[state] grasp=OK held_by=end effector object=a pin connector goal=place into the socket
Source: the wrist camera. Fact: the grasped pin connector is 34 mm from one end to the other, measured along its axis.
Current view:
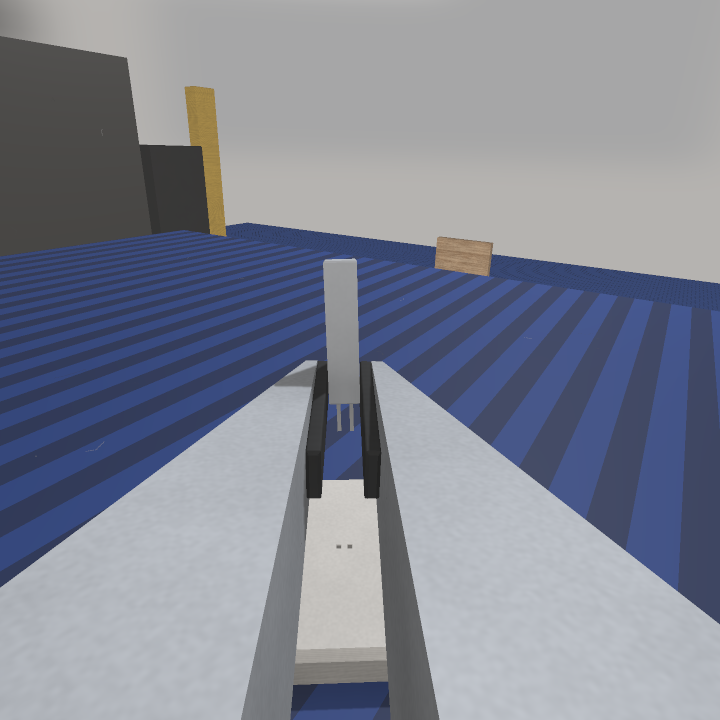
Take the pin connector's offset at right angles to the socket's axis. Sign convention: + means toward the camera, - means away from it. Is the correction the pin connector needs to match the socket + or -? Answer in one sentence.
The correction is -.

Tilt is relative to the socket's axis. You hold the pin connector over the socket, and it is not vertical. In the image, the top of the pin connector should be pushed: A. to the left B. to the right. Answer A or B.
B

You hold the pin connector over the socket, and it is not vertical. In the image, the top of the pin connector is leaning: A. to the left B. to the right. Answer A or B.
A

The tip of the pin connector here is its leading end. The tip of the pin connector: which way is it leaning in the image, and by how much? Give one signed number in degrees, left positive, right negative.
-2°

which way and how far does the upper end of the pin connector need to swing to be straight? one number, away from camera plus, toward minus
-6°

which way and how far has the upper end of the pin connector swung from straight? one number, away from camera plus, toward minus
+6°

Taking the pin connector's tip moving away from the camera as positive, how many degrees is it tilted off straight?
-6°
